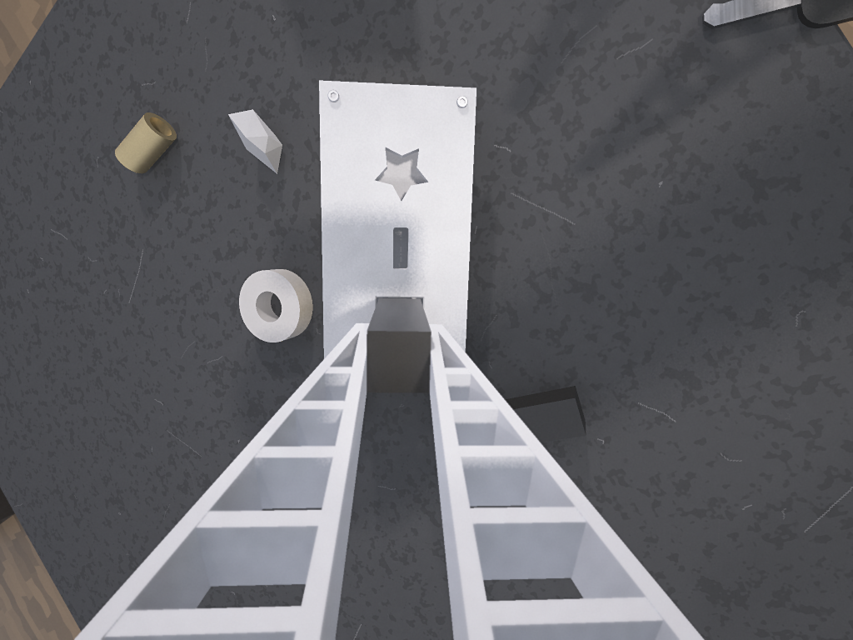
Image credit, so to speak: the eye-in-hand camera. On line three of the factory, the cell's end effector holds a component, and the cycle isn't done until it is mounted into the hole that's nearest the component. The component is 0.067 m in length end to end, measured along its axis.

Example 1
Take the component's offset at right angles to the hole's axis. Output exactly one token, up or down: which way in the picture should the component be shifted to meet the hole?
down
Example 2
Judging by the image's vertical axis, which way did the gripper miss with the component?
Up
